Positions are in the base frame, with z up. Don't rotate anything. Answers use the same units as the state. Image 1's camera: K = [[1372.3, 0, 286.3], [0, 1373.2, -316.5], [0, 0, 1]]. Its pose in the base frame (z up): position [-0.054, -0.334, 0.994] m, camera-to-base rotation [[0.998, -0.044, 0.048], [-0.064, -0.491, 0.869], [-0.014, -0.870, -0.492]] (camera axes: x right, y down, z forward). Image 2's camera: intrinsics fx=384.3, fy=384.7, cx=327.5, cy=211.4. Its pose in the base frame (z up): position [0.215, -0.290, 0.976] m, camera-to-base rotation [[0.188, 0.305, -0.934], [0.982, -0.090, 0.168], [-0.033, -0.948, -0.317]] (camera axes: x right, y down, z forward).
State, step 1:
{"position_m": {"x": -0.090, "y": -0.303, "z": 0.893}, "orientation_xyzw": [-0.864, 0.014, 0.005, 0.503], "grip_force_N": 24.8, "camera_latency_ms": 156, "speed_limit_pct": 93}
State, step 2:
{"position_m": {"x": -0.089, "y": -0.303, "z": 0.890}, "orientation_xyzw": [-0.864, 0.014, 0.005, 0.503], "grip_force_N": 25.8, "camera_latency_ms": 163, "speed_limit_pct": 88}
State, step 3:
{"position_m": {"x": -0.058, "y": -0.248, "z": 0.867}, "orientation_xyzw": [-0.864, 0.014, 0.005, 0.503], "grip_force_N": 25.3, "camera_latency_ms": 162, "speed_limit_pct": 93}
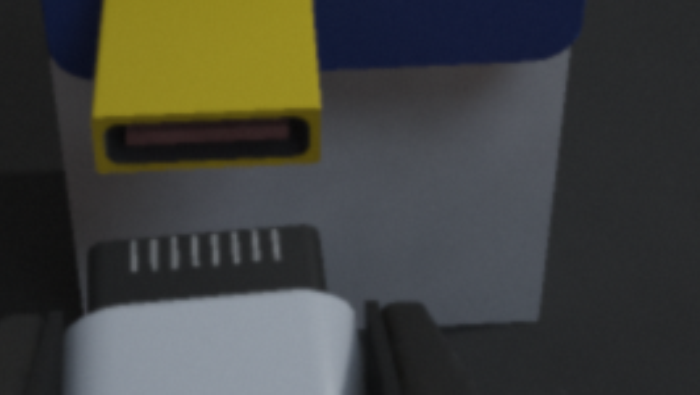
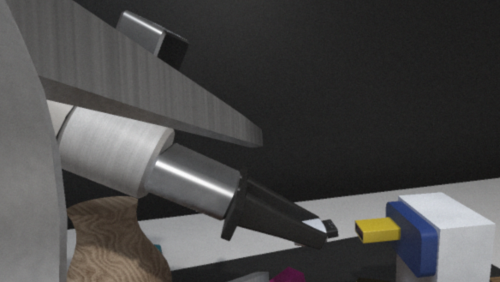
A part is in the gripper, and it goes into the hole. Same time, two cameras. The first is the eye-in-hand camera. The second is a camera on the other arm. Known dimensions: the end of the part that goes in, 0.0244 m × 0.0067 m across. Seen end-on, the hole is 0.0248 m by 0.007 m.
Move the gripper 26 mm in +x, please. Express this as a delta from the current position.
{"x": 0.026, "y": 0.000, "z": 0.000}
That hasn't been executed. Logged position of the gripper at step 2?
{"x": -0.089, "y": -0.303, "z": 0.890}
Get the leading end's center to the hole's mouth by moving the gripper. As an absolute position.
{"x": -0.058, "y": -0.229, "z": 0.862}
